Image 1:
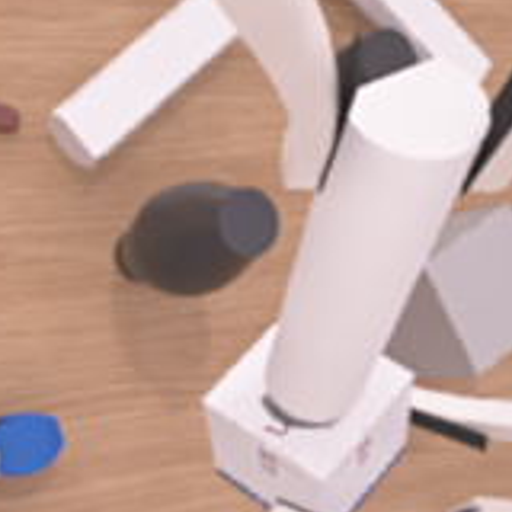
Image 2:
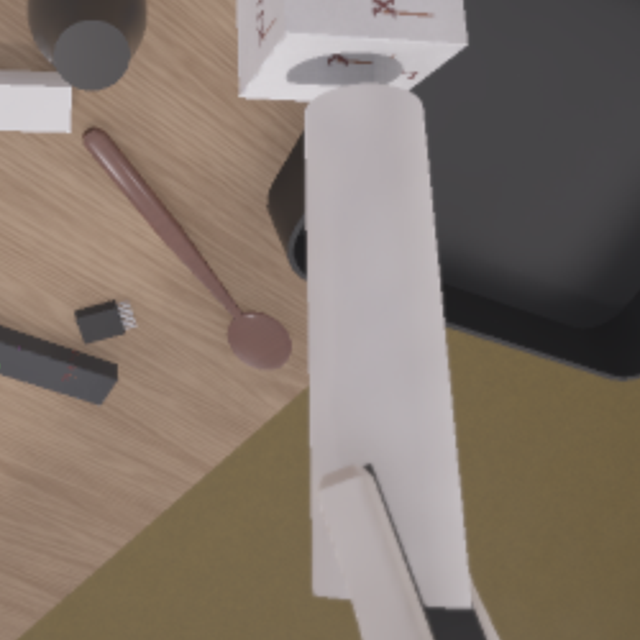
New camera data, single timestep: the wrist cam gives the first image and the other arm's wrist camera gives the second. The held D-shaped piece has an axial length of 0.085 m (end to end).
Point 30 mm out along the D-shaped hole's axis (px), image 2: (353, 217)
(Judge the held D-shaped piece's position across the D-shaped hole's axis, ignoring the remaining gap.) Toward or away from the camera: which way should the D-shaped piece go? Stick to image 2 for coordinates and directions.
Away from the camera
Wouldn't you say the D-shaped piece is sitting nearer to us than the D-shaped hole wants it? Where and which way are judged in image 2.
Yes
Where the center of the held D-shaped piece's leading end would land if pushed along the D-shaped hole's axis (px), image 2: (359, 68)
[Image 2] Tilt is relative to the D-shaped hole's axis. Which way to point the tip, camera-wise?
Toward the camera.
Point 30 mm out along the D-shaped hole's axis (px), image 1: (304, 310)
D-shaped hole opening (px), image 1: (307, 386)
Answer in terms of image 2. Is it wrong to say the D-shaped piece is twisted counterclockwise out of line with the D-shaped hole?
Yes
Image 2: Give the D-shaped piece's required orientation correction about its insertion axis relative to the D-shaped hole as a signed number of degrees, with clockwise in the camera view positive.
-18°
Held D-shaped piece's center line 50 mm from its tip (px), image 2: (377, 367)
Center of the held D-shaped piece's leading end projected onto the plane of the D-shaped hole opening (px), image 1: (313, 399)
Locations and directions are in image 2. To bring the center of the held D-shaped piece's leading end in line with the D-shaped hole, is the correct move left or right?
Left
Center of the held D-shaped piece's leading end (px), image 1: (313, 377)
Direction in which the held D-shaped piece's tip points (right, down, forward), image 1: [-0.07, 0.49, 0.87]
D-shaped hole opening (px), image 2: (343, 74)
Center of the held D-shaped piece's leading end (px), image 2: (362, 113)
